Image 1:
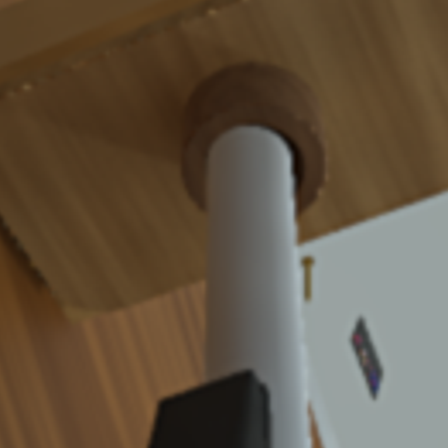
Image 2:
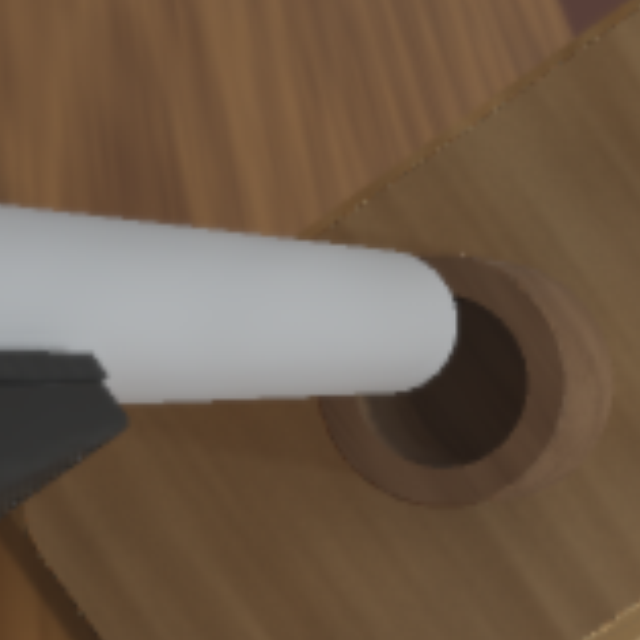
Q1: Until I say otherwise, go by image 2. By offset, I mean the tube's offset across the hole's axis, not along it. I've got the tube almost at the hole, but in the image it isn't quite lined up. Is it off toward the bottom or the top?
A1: top
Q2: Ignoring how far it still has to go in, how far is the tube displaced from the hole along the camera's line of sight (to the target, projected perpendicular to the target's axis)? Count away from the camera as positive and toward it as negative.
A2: +2.4 mm
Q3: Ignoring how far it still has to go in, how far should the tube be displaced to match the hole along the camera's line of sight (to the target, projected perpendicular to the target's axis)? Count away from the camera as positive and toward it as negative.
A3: -2.4 mm
